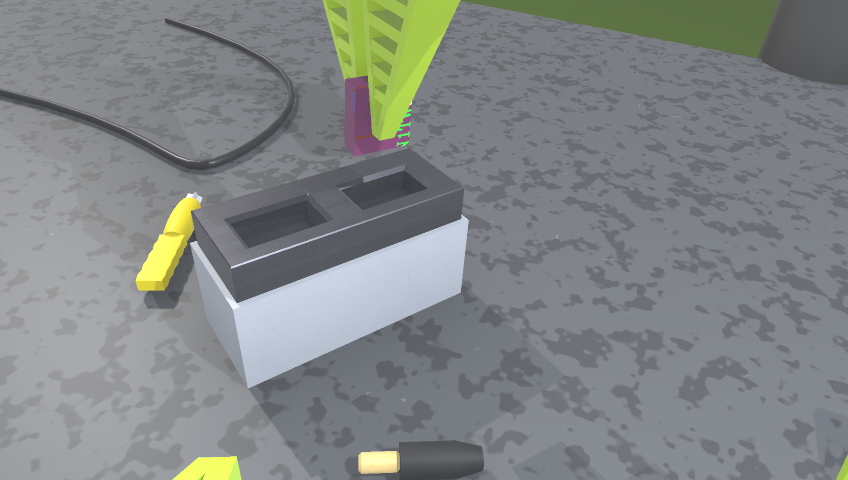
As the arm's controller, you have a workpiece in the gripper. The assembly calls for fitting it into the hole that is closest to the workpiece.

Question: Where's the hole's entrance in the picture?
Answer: (384, 186)
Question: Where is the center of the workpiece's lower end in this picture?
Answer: (376, 145)
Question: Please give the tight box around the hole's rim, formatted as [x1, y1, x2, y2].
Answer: [340, 166, 428, 207]
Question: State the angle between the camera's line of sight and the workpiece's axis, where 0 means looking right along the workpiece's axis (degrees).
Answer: 59°
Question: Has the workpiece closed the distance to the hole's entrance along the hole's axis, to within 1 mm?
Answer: no
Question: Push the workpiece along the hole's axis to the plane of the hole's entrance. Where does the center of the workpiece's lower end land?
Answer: (376, 204)
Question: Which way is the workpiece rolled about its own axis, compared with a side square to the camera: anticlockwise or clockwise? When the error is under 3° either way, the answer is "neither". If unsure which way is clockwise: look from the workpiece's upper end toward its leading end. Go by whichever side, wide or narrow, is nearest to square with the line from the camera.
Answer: anticlockwise
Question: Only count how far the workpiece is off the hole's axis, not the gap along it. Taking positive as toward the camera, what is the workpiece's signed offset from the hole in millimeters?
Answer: +10.8 mm
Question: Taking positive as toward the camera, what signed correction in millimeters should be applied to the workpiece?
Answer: -10.8 mm
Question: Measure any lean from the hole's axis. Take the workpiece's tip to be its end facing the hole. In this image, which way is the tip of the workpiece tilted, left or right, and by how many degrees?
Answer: Left, 2 degrees
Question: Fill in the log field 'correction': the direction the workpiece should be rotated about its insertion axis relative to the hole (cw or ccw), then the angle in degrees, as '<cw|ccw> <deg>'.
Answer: ccw 6
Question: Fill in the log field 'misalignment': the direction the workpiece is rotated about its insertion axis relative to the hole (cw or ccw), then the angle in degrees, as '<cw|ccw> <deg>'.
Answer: cw 6
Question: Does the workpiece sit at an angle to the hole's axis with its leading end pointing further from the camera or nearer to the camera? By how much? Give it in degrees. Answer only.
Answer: further, 3°
